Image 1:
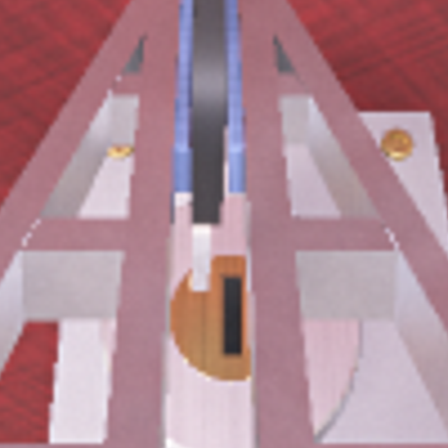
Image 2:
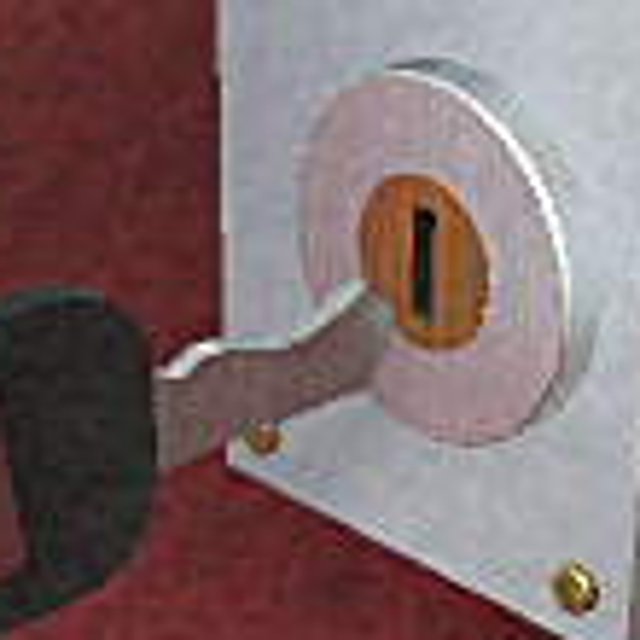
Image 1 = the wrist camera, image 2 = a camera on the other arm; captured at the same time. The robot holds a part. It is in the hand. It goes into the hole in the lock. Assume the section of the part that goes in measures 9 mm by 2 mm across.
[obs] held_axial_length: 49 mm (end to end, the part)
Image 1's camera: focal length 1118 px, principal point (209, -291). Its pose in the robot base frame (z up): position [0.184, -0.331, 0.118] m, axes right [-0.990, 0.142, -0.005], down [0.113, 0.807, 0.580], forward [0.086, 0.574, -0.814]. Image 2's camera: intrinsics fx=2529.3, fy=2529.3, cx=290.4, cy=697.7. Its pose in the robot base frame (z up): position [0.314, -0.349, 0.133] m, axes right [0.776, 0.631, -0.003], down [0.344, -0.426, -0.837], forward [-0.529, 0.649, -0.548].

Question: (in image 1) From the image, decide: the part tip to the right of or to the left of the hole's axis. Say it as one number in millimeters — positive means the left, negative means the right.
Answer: 3.8
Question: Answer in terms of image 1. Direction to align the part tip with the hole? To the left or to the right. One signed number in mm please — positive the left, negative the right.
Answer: -3.8
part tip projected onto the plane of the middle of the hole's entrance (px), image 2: (455, 293)
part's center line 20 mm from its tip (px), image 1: (203, 171)
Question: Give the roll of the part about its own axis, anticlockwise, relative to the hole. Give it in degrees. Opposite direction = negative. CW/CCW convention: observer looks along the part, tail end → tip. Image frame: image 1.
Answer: 0
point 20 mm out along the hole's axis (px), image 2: (239, 336)
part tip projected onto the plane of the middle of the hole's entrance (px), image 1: (200, 304)
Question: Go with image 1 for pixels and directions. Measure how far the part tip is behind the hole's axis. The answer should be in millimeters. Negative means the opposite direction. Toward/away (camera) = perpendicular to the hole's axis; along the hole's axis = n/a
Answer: 1.3
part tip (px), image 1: (199, 269)
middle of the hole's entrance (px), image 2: (423, 264)
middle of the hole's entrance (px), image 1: (231, 315)
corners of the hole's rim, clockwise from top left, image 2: (413, 204), (435, 213), (432, 322), (410, 313)
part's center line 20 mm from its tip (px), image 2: (188, 397)
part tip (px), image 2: (385, 321)
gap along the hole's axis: 8.0 mm
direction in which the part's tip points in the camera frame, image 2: [0.75, -0.36, 0.55]
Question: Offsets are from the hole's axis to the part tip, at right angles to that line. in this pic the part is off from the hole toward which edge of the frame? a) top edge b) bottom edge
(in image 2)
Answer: b
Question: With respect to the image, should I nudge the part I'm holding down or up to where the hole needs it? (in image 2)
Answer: up
